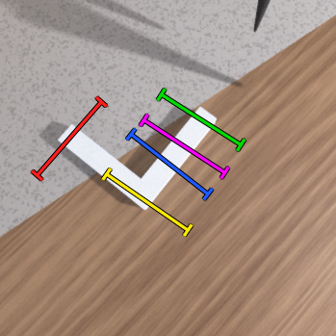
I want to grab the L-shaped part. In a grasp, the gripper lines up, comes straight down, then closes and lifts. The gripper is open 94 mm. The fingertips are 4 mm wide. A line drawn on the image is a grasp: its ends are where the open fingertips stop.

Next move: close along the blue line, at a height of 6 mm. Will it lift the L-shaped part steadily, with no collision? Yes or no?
Yes
